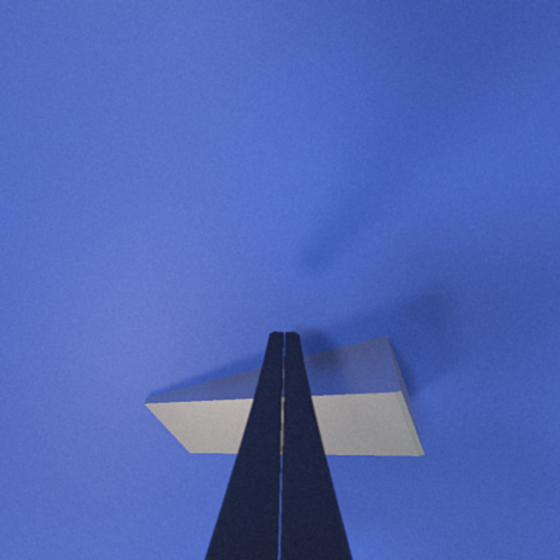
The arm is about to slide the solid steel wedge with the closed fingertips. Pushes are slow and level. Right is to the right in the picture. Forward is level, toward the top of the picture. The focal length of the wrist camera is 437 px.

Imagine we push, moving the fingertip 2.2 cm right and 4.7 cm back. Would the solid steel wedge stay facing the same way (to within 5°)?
No.

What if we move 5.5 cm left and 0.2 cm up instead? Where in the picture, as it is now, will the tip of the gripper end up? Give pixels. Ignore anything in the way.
(99, 338)

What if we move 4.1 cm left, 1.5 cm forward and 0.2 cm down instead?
(139, 288)

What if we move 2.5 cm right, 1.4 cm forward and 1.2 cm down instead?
(368, 275)

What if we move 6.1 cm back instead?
(283, 450)

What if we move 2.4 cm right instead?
(366, 336)

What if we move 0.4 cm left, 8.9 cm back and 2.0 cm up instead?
(271, 538)
